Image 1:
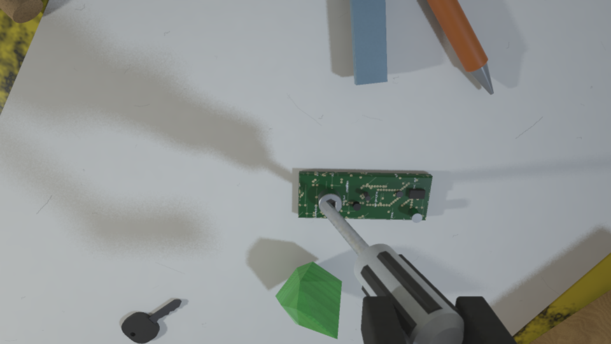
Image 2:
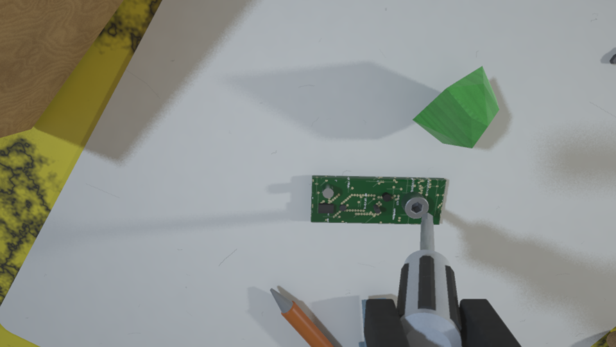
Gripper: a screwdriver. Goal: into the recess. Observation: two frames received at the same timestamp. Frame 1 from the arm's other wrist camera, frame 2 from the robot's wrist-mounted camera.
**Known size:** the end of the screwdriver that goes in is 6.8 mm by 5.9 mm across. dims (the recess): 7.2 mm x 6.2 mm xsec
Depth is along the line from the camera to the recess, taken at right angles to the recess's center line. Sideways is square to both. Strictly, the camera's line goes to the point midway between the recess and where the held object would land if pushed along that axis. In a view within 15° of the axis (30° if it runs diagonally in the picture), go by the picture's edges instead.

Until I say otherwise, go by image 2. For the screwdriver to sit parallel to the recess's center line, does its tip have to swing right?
No
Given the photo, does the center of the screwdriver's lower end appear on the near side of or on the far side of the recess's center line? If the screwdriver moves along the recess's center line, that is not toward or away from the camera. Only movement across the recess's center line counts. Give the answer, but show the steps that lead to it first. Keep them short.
Image 2: tip at (427, 217), recess at (417, 208)
Image 1: tip at (324, 205), recess at (330, 204)
Let g be the gap along the axis, d the offset away from image 2's camera, and s the offset to the right in image 2
s ≈ 1.4 mm
In image 2 it looks 7.6 mm out along the axis: 0.5 g + 0.87 d - 0.01 s = 7.6
In image 1 it looks 0.1 mm out along the axis: 0.43 g - 0.8 d + 0.41 s = 0.1
Solving: g = 7.3 mm, d = 4.5 mm
Final answer: Far side
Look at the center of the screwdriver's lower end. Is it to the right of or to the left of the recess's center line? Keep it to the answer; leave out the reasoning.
Right
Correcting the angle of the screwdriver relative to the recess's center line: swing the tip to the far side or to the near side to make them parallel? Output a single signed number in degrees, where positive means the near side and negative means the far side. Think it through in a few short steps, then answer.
Tip at (427, 217)
50 mm back along its center line: (427, 261)
If it were straight, that would be at (464, 267)
The difference has a component of 20.3 px to the near side
At about 1.9 px/mm, that's 20.3 / 1.9 = 10.7 mm
Its tail end leans asin(10.7 / 50) = 12° that way, so its tip points to the far side
Final answer: 12
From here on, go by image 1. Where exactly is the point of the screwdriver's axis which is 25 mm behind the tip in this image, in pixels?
(343, 226)
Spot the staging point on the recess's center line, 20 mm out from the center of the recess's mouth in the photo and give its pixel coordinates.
(333, 220)
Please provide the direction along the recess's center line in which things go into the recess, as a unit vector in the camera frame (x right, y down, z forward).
[0.00, -0.34, 0.94]
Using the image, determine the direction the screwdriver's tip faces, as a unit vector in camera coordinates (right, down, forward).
[-0.31, -0.35, 0.88]
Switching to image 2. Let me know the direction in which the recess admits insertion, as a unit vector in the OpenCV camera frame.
[0.00, -0.32, 0.95]
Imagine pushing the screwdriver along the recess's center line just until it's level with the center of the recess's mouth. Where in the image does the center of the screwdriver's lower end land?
(423, 212)
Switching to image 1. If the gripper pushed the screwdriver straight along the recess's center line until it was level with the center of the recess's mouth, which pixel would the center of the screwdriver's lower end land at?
(324, 200)
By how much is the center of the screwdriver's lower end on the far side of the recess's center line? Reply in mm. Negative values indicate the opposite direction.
-3.4
